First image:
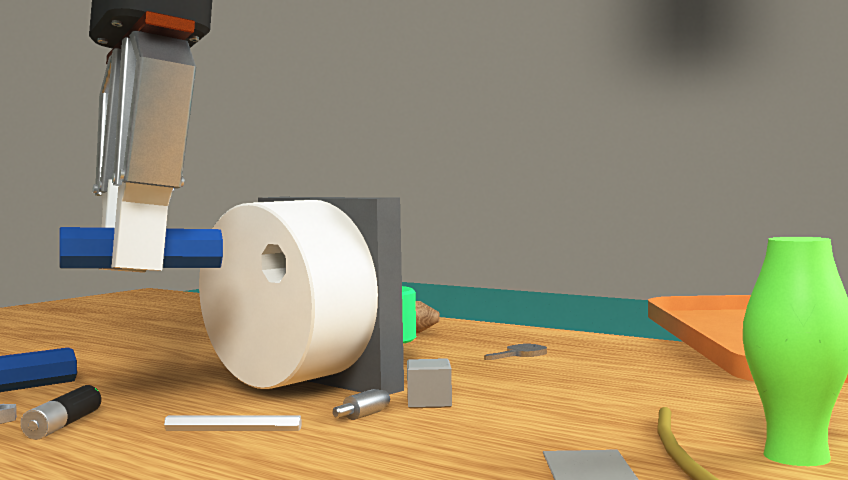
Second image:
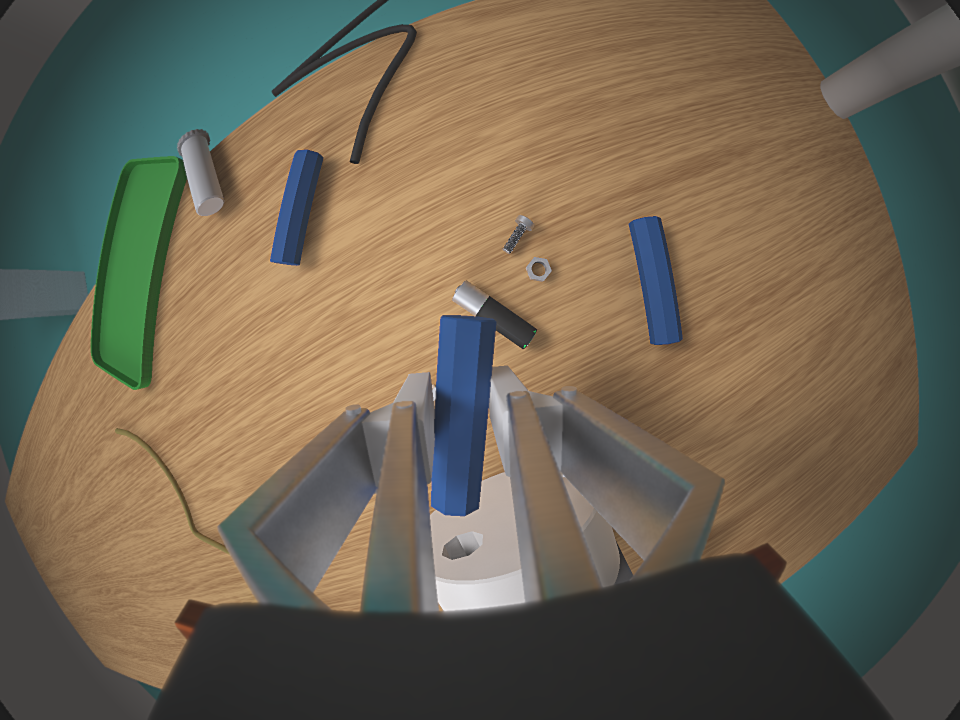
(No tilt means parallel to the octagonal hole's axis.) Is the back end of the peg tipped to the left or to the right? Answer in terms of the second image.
right
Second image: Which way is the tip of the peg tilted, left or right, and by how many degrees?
Left, 24 degrees
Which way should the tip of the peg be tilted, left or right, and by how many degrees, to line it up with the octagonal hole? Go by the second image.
Right, 24 degrees
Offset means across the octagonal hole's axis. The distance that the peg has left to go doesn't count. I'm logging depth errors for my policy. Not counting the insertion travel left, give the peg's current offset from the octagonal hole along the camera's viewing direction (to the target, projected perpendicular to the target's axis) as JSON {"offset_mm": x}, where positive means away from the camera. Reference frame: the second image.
{"offset_mm": -11.5}
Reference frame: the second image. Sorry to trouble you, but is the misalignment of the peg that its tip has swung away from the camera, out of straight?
Yes
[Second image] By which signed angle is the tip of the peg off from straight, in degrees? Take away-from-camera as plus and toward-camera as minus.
+12°
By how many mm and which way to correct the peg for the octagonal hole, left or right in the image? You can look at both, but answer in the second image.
5.2 mm left
